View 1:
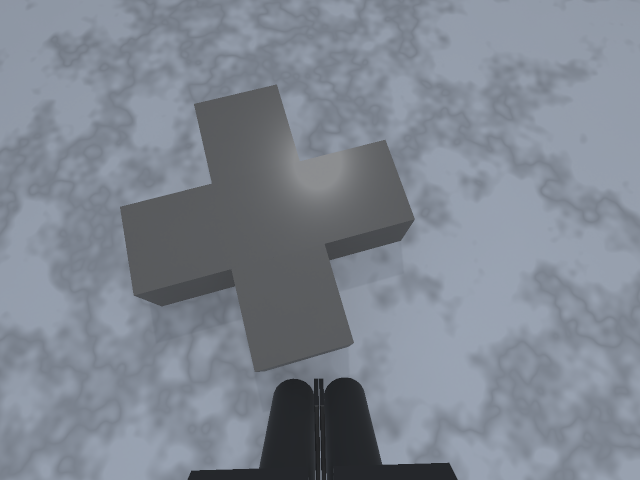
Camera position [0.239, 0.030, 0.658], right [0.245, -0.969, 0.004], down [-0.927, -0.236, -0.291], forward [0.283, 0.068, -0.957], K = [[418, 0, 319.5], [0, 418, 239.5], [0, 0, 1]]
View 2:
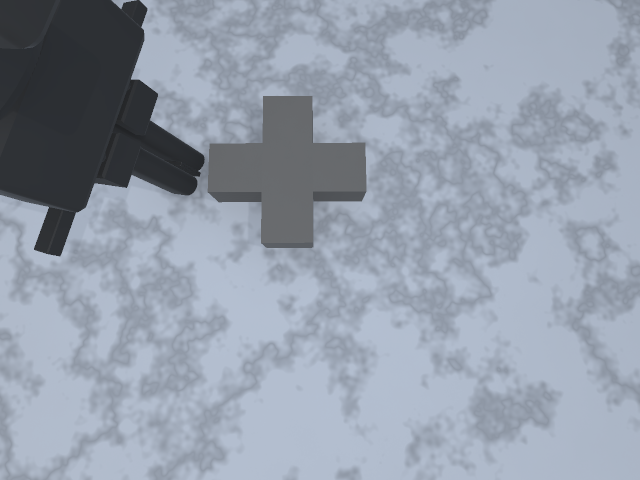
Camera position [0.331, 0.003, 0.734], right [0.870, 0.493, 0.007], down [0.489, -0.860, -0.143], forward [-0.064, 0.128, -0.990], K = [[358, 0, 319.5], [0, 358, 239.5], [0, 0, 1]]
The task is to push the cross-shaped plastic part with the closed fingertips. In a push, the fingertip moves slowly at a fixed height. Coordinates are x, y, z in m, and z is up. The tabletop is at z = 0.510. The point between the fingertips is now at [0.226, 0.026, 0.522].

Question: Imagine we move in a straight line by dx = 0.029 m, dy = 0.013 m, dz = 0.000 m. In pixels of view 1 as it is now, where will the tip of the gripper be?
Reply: [301, 309]

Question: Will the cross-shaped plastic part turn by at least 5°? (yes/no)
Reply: no
